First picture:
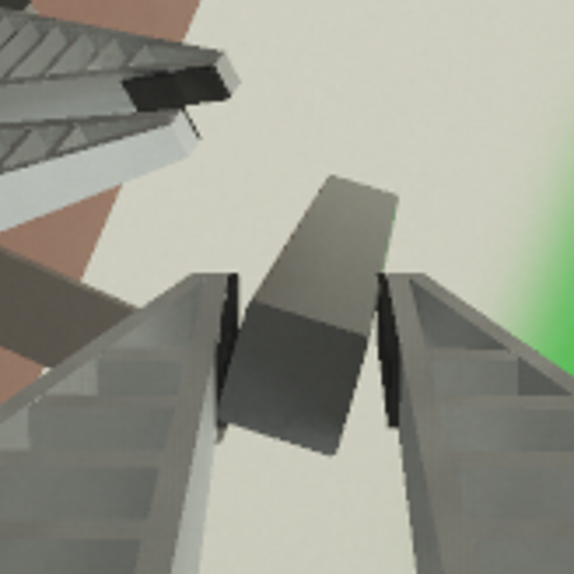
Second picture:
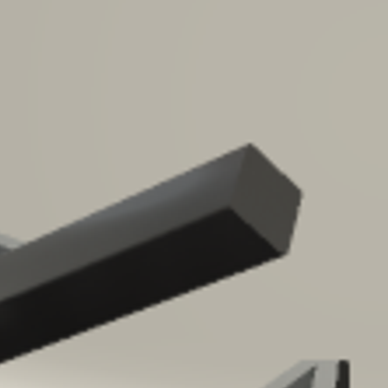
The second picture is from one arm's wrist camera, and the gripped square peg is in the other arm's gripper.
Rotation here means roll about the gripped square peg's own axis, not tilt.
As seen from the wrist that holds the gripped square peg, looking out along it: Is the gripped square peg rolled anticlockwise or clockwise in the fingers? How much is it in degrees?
16° clockwise
